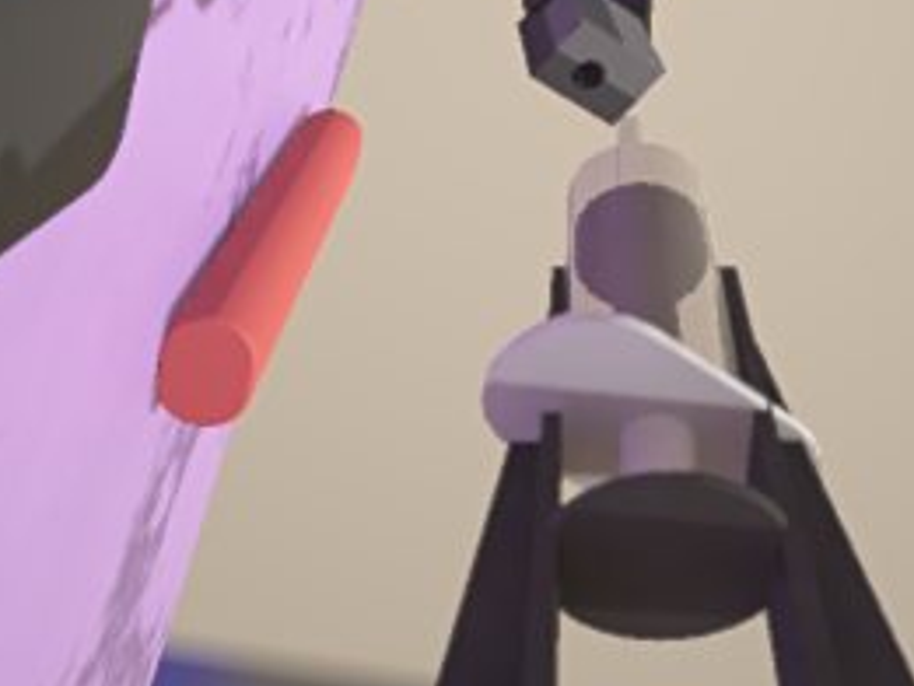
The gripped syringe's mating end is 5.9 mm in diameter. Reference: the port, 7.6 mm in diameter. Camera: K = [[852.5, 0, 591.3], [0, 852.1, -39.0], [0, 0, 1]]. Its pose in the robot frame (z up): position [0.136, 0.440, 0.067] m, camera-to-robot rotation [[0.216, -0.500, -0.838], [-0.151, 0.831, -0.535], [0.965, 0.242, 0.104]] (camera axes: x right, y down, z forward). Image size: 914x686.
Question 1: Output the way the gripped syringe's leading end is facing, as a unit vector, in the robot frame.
[-0.55, -0.84, -0.02]
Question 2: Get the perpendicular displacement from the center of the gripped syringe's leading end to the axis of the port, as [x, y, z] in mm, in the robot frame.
[0.9, 0.7, -5.2]
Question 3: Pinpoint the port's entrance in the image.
(588, 75)
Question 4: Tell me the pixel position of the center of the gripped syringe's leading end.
(630, 125)
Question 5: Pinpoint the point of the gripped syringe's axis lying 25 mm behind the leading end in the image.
(637, 213)
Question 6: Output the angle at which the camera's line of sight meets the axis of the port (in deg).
36°
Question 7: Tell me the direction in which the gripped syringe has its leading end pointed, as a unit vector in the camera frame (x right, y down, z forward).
[-0.01, -0.42, 0.91]
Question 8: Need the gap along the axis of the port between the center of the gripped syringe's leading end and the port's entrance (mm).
16.2 mm
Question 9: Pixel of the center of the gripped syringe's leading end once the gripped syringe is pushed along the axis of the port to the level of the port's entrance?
(612, 79)
